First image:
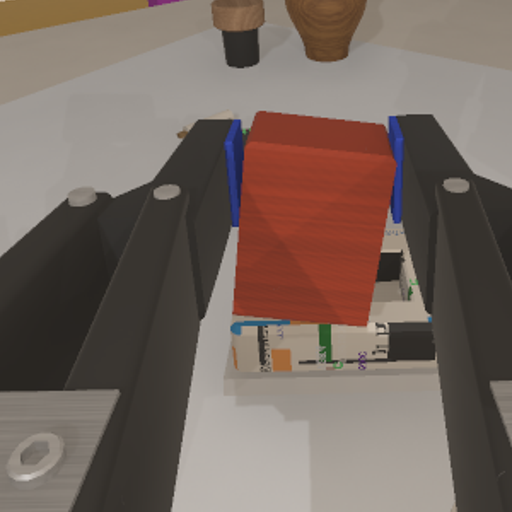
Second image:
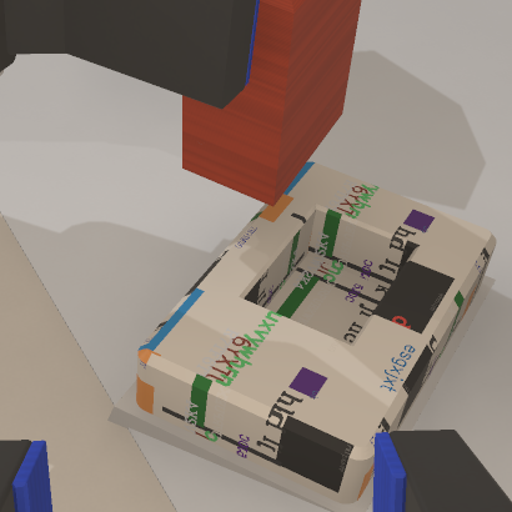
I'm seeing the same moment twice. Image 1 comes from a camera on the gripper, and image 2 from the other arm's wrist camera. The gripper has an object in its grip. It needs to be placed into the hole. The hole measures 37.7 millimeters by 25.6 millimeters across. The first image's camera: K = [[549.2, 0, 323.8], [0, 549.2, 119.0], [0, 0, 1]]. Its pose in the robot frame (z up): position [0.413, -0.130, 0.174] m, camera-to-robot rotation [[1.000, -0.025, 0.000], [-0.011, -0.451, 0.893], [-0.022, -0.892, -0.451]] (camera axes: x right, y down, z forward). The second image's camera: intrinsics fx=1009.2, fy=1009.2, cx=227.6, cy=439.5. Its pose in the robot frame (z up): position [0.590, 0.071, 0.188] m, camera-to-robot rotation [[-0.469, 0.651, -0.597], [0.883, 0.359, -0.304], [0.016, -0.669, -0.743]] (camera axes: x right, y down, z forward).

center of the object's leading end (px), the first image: (301, 295)
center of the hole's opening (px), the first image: (348, 274)
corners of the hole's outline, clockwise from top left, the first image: (293, 253), (400, 250), (411, 299), (290, 302)
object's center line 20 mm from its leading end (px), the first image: (308, 234)
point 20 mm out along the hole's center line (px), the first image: (348, 223)
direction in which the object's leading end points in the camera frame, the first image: [-0.12, 0.93, 0.35]
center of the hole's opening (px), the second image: (332, 270)
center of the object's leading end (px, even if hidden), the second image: (264, 144)
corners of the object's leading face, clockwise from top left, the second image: (257, 88), (335, 118), (270, 205), (189, 171)
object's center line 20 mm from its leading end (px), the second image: (270, 70)
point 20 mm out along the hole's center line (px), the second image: (349, 196)
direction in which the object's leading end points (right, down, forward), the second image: [-0.04, 0.53, 0.85]
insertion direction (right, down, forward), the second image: [-0.09, 0.64, 0.77]
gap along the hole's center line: 14.0 mm
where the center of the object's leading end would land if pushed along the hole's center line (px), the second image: (257, 194)
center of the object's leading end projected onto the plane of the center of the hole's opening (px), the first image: (302, 334)
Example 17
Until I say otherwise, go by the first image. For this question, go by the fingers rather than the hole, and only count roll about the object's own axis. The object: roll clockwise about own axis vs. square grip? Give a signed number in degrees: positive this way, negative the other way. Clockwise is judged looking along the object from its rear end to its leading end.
0
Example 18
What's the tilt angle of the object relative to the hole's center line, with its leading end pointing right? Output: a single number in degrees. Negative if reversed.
-8
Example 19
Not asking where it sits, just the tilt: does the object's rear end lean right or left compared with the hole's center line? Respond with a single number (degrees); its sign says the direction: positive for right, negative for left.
8
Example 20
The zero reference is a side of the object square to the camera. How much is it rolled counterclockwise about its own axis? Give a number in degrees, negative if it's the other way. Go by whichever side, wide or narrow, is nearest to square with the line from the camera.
3
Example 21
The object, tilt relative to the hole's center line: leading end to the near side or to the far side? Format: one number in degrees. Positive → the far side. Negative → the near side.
-1
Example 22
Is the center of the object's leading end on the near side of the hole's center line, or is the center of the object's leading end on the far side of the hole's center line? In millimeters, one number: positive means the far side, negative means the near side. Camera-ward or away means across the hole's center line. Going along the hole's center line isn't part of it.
-26.6
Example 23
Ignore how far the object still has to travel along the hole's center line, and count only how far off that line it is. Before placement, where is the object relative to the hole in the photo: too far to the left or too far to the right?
It's too far to the left.
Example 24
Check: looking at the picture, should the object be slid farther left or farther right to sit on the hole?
Farther right
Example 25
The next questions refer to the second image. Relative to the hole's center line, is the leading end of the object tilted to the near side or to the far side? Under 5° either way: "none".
far side
